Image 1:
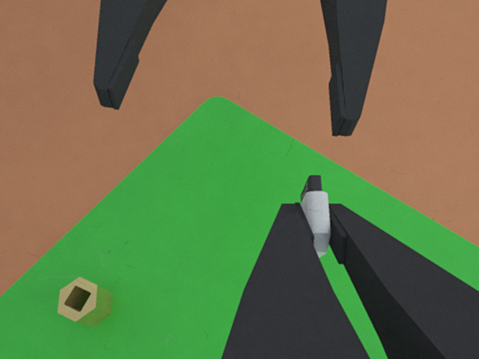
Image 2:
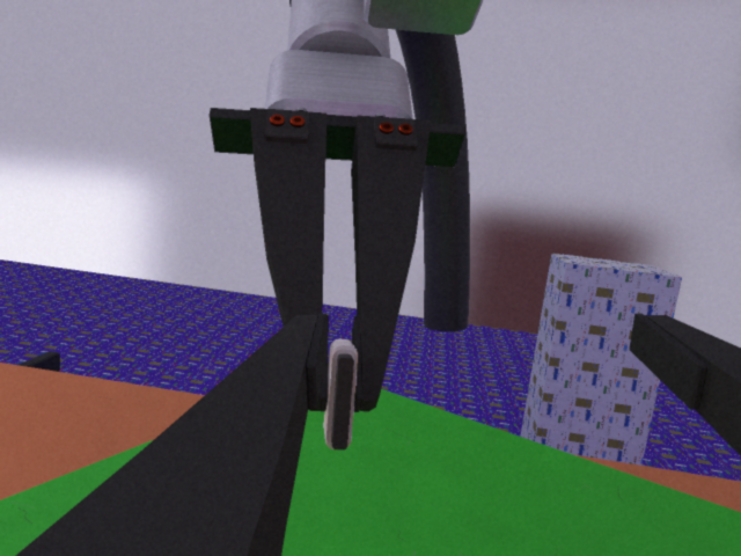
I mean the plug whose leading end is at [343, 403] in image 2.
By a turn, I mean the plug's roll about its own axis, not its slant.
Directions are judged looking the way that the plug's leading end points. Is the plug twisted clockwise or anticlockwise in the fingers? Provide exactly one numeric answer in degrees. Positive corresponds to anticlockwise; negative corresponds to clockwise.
2
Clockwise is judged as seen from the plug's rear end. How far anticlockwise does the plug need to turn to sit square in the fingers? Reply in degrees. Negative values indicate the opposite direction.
-2
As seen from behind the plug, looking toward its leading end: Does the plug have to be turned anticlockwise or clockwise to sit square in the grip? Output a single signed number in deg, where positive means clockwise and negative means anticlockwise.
2
